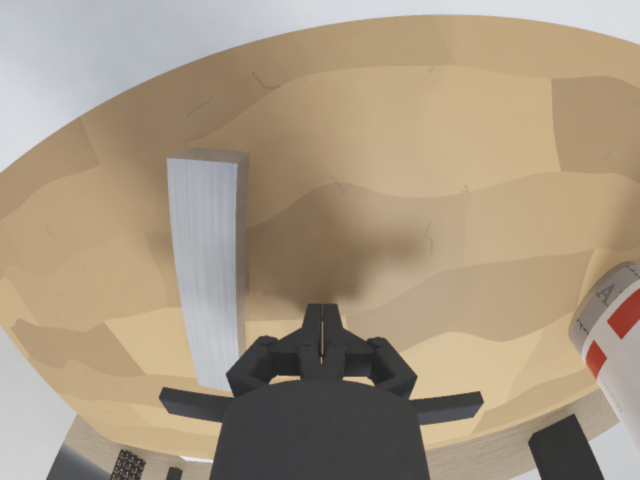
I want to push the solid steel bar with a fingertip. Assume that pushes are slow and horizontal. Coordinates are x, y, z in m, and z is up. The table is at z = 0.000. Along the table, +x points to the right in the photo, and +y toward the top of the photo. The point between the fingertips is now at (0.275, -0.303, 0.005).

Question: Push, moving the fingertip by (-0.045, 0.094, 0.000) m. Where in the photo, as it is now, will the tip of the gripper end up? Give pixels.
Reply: (193, 99)

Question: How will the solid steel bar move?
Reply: It slides, and turns counterclockwise by about 20° (seen from above).
